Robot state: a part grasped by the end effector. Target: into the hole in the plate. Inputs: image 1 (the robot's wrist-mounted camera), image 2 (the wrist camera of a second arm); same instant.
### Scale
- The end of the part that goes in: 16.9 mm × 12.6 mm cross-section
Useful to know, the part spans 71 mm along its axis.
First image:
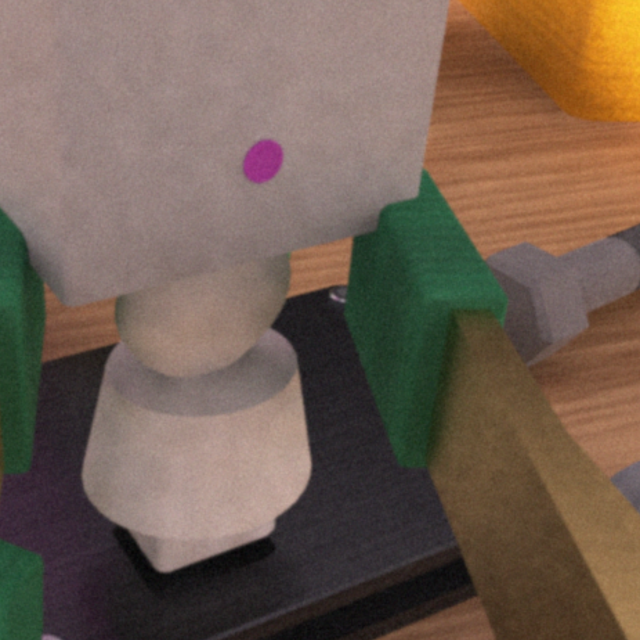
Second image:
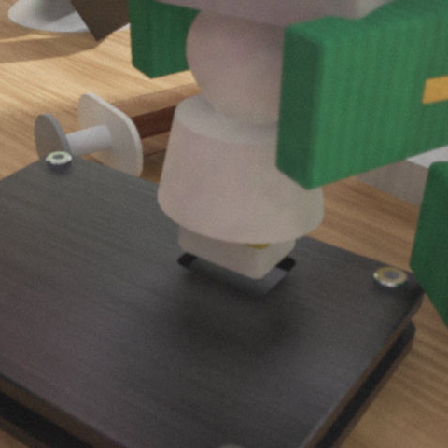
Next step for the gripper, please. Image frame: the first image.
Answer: It's lined up and straight, so guide it straight in.

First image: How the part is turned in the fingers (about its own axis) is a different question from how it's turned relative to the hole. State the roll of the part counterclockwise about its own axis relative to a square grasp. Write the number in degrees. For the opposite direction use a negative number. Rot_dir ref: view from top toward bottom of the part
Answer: 25

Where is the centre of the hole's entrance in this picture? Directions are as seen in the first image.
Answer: [193, 539]

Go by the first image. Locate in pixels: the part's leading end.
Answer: [194, 522]

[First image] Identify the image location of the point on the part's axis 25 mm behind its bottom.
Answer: [202, 360]

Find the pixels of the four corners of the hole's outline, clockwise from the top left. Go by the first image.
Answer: [107, 526], [227, 486], [281, 552], [155, 599]

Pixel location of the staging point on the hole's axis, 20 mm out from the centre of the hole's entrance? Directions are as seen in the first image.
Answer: [200, 415]

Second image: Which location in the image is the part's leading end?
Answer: [236, 248]

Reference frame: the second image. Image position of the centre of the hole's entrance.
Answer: [236, 261]

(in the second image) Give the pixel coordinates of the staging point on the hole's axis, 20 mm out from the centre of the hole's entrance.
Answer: [242, 158]

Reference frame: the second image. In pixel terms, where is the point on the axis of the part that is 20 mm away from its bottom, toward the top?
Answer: [242, 143]

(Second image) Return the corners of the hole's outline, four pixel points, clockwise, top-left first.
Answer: [172, 262], [215, 229], [300, 260], [260, 298]

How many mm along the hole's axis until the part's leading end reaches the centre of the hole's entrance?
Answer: 2.8 mm

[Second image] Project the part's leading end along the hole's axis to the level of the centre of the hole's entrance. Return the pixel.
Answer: [235, 261]

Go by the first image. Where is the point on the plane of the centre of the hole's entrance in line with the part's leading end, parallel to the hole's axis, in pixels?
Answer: [193, 538]

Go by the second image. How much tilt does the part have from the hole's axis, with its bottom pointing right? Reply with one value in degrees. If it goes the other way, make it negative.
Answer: 0
